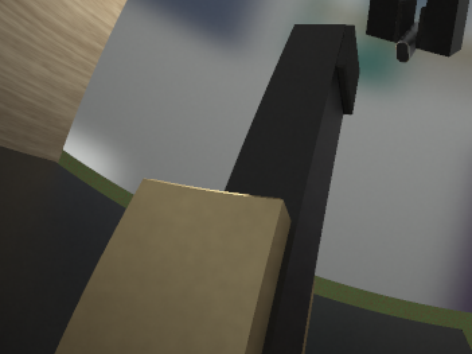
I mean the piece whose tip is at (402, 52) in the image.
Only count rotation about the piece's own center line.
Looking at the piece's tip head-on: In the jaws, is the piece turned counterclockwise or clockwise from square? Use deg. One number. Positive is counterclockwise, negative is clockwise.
7
